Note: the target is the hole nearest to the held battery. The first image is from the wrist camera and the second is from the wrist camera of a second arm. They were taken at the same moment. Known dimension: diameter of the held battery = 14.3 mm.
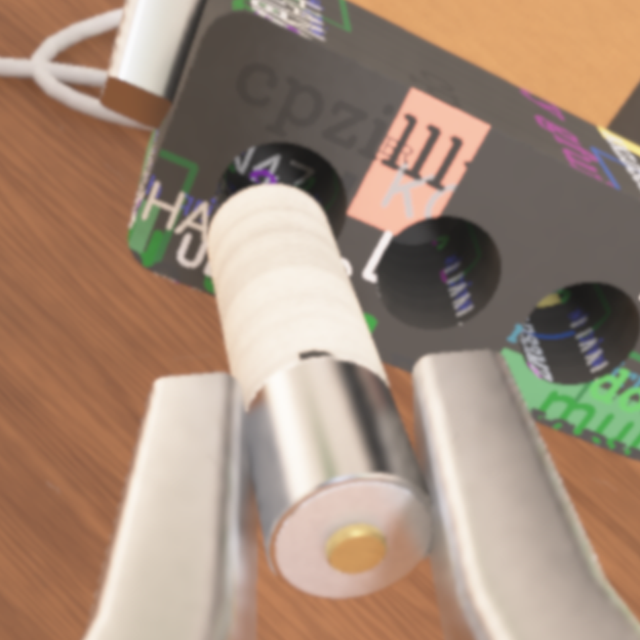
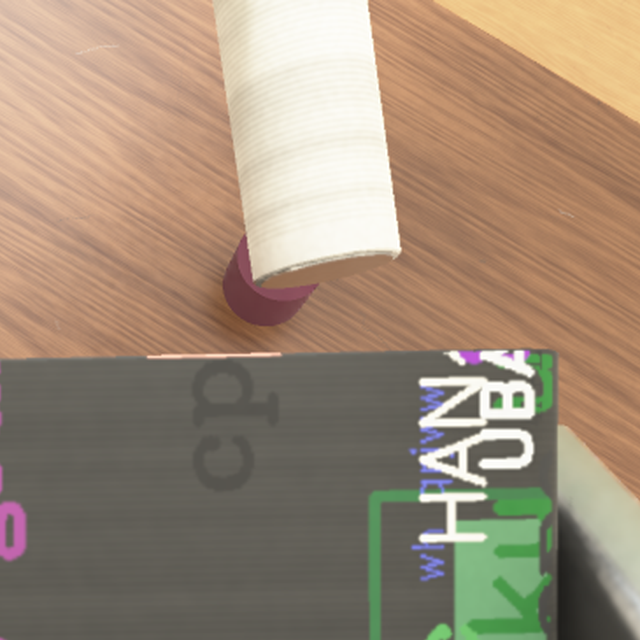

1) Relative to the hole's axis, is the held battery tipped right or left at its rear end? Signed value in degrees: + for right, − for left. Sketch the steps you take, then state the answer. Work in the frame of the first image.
Tip at [268, 240]
50 mm back along its center line: [354, 543]
If it were straight, that would be at [270, 529]
The difference has a component of 84.8 px right
At about 12.51 px/mm, that's 84.8 / 12.51 = 6.8 mm
Its rear end leans asin(6.8 / 50) = 8° that way, so its tip points left
Answer: 8
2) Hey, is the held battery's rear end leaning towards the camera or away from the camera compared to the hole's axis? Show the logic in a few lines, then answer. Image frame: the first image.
Tip at [268, 240]
50 mm back along its center line: [354, 543]
If it were straight, that would be at [270, 529]
The difference has a component of 19.8 px away from the camera
At about 9.26 px/mm, that's 19.8 / 9.26 = 2.1 mm
Its rear end leans asin(2.1 / 50) = 2° that way, so its tip points towards the camera
Answer: away
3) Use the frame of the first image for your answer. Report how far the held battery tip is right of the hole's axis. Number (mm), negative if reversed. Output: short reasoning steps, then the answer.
Tip at [268, 240], hole at [281, 207]
Gap along the axis ≈ 10.7 mm
Pushed straight in, it lands at [268, 201]
Its miss has a component of 12.8 px left
Scale that way ≈ 8.02 px/mm
Offset = 12.8 / 8.02 = 1.6 mm
Answer: -1.6
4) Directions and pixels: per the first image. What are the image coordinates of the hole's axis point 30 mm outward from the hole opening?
[284, 333]
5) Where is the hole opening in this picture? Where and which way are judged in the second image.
[308, 379]
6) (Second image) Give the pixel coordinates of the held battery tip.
[325, 272]
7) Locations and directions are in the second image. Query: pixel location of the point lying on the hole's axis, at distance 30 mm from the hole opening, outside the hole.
[307, 77]
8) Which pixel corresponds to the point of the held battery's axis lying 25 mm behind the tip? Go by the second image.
[290, 19]
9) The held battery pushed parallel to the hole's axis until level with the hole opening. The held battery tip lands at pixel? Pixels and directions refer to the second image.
[326, 378]
